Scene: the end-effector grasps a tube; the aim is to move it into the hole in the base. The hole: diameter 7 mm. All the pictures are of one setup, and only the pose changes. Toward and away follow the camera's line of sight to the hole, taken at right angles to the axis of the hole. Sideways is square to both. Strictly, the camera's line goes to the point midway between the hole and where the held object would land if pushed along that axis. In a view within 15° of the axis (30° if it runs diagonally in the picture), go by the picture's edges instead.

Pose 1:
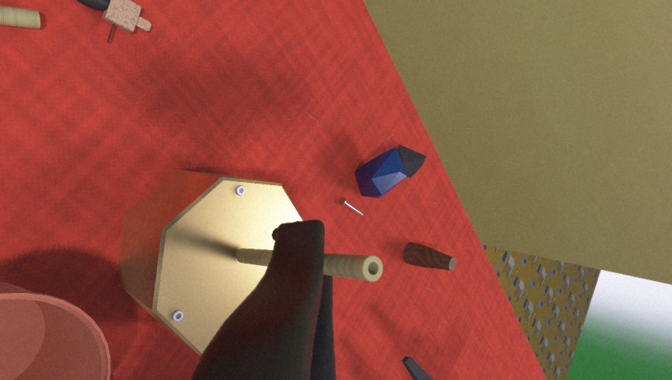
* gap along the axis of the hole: 1.2 mm

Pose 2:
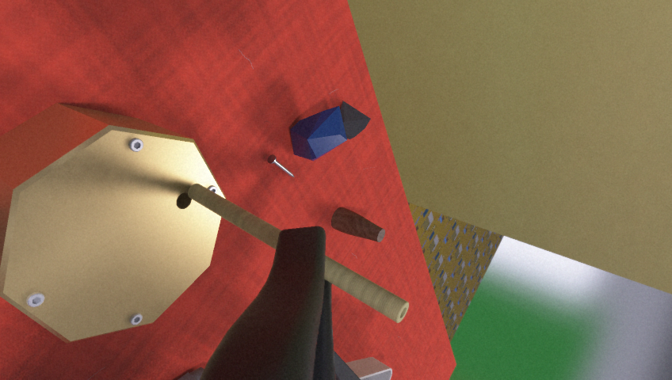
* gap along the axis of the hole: 0.5 mm

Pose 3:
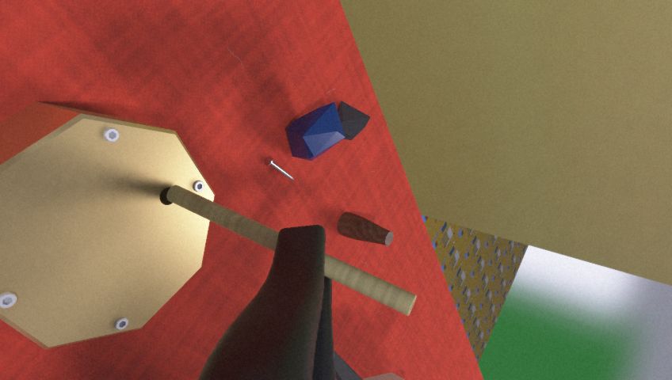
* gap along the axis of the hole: 1.2 mm

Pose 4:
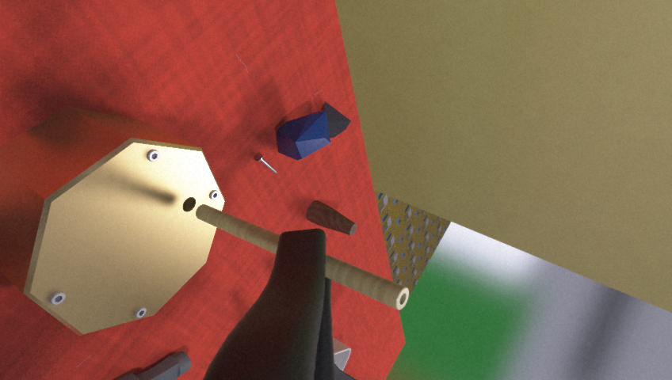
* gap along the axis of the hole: 8.4 mm

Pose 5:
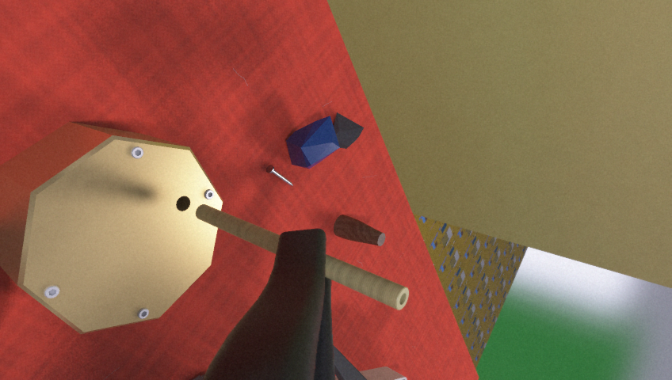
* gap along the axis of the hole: 14.8 mm
